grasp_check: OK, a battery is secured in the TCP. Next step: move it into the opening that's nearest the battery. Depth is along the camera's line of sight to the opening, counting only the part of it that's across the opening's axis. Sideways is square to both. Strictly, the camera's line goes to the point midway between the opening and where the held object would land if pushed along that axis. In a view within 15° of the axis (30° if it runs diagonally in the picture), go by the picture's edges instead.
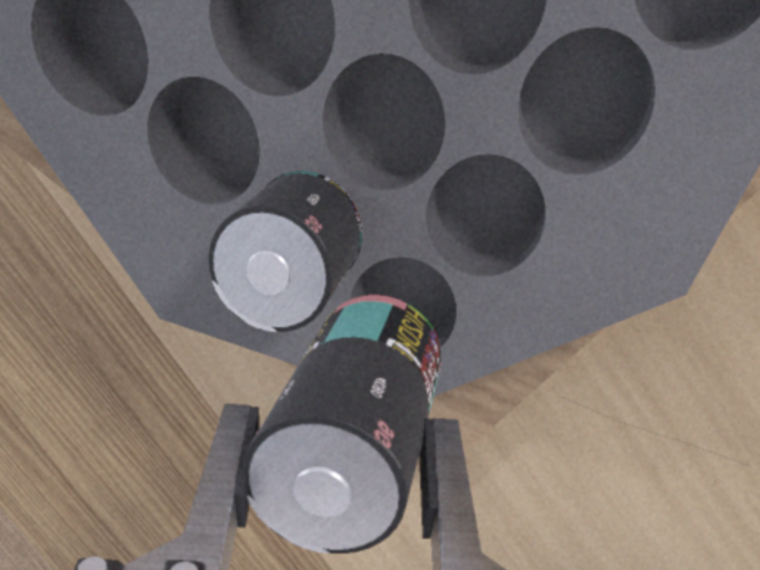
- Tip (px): (378,355)
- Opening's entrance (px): (402,311)
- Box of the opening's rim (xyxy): [349, 257, 456, 360]
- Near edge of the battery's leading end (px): (401,300)
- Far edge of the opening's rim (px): (383,355)
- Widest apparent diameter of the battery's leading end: 126 px
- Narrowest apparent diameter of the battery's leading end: 112 px
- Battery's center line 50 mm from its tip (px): (335,459)
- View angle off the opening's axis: 23.6 degrees
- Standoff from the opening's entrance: 40.7 mm
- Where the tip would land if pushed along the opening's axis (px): (402,298)
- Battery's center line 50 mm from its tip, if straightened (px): (334,459)
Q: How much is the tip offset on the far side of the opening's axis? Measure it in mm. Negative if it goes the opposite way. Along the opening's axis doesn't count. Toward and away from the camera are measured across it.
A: -3.8
